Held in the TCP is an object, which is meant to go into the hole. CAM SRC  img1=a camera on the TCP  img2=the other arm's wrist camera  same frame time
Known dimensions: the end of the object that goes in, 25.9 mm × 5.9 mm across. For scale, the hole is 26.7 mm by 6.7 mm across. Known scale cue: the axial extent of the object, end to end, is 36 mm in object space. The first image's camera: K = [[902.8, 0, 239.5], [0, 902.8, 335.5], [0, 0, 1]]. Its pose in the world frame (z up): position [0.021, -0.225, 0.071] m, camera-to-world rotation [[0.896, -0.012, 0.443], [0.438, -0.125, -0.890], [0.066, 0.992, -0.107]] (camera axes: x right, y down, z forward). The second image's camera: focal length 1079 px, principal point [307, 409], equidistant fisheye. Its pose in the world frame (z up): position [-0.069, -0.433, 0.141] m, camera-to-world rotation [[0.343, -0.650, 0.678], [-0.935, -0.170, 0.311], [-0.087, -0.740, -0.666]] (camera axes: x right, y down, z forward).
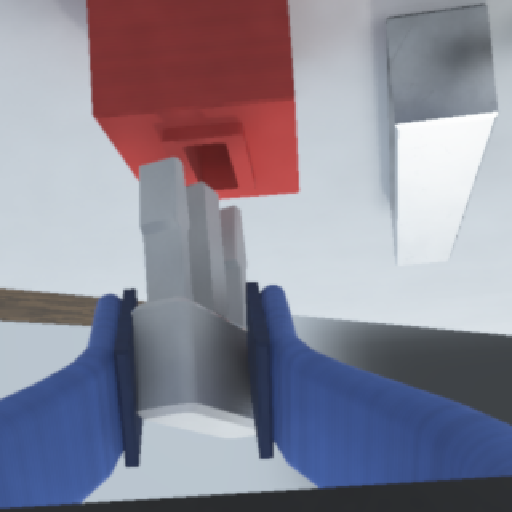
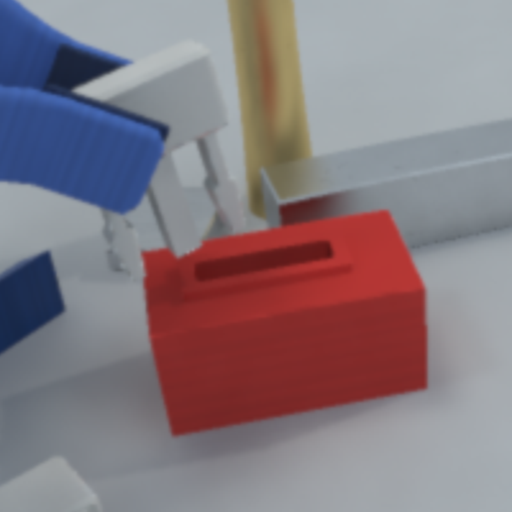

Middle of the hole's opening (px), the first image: [213, 169]
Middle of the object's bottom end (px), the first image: [193, 190]
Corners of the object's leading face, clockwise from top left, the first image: [137, 166], [175, 156], [241, 210], [208, 218]
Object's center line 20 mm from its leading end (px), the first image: [203, 318]
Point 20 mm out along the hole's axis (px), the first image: [220, 287]
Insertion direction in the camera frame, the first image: [-0.07, -0.99, 0.11]
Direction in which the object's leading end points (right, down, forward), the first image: [-0.08, -0.97, 0.24]
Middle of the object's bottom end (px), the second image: [184, 247]
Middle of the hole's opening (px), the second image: [263, 260]
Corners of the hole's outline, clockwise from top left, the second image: [192, 263], [328, 239], [335, 257], [196, 282]
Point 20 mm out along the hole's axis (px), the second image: [251, 169]
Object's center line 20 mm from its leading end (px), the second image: [151, 154]
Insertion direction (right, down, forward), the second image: [0.09, 0.74, 0.67]
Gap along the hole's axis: 7.2 mm
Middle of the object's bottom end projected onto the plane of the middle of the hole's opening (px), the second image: [190, 279]
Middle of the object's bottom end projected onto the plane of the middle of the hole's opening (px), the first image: [190, 143]
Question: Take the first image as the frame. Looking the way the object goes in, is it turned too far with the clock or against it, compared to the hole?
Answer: Against it
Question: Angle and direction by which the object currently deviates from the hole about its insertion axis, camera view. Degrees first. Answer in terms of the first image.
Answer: 18° counterclockwise
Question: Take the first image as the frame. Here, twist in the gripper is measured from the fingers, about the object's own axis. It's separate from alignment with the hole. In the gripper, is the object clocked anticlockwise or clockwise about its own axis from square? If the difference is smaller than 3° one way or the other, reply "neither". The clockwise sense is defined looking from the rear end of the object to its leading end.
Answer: Anticlockwise
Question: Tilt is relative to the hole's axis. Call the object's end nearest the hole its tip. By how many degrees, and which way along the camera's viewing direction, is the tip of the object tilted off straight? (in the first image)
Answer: 8° away from the camera
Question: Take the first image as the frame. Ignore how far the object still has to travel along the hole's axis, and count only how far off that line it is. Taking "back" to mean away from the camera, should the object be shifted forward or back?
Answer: back
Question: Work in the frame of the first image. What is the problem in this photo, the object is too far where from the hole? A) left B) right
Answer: A
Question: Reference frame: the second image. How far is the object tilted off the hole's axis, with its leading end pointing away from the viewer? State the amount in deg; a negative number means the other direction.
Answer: -1
